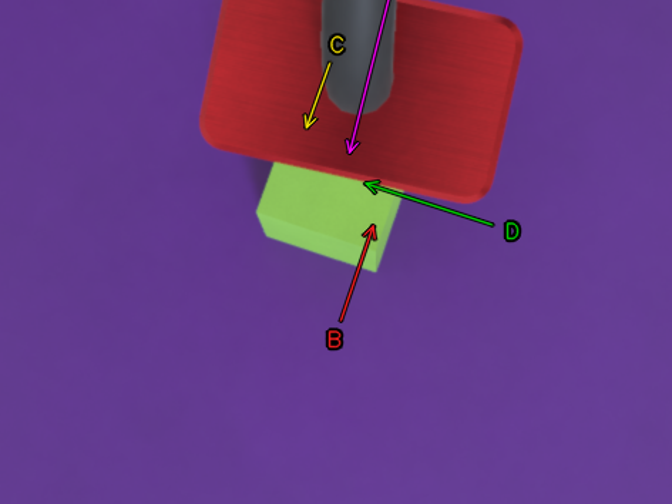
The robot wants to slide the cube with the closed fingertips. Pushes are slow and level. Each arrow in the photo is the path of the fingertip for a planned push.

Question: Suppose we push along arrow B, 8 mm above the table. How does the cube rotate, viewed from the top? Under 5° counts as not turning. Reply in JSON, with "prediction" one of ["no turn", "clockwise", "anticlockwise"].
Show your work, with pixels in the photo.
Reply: The push goes from (340, 320) to (373, 226).
In the photo, it goes mostly up.
The center of mass is at (338, 187). Projected to the push's height, it's at (339, 194).
The push's line passes right of the center of mass.
Pushing up, right of the center of mass, turns it counterclockwise.
Answer: {"prediction": "anticlockwise"}
